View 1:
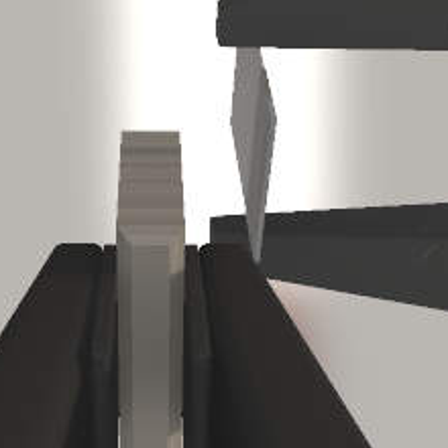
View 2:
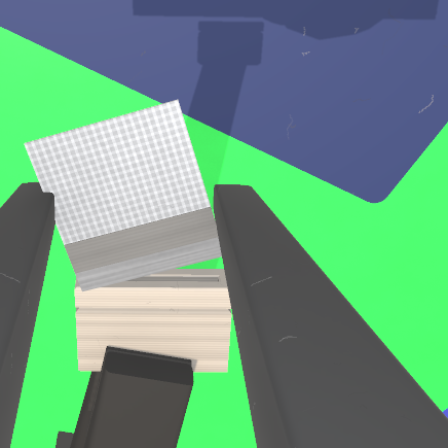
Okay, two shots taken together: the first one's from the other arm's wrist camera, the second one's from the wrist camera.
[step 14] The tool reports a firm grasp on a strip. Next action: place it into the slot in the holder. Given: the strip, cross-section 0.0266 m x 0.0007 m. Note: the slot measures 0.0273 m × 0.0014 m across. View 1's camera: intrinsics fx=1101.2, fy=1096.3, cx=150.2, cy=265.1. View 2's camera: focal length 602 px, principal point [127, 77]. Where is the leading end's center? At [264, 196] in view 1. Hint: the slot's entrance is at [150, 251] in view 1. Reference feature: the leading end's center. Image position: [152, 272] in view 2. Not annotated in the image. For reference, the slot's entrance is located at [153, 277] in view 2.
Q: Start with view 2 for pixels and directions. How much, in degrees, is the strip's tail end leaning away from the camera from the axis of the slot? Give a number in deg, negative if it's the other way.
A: 4
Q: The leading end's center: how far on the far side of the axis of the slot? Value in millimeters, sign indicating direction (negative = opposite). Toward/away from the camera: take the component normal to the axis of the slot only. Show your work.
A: View 2: leading end at [152, 272], slot at [153, 277]
View 1: leading end at [264, 196], slot at [150, 251]
Let g be the gap along the axis, d the offset away from view 2's camera, and s the offset to the right in view 2
s ≈ -0.1 mm
In view 2 it looks 0.8 mm out along the axis: 0.77 g + 0.64 d = 0.8
In view 1 it looks 15.1 mm across the axis (right is positive): -1.0 d + 0.03 s = 15.1
Solving: g = 13.6 mm, d = -15.1 mm
=> -15.1
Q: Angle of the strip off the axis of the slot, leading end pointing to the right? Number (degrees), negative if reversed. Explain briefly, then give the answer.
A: Leading end at [152, 272]
30 mm back along its center line: [100, 122]
If it were straight, that would be at [154, 120]
The difference has a component of 55.1 px to the left
At about 6.18 px/mm, that's 55.1 / 6.18 = 8.9 mm
Its tail end leans asin(8.9 / 30) = 17° that way, so its leading end points to the right
=> 17
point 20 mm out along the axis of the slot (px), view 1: [150, 178]
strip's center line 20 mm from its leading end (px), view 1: [245, 98]
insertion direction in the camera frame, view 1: [0.00, 0.52, -0.86]
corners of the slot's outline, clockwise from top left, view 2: [88, 274], [218, 275], [219, 280], [88, 279]
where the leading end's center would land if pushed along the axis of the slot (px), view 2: [152, 332]
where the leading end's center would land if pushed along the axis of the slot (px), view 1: [274, 248]
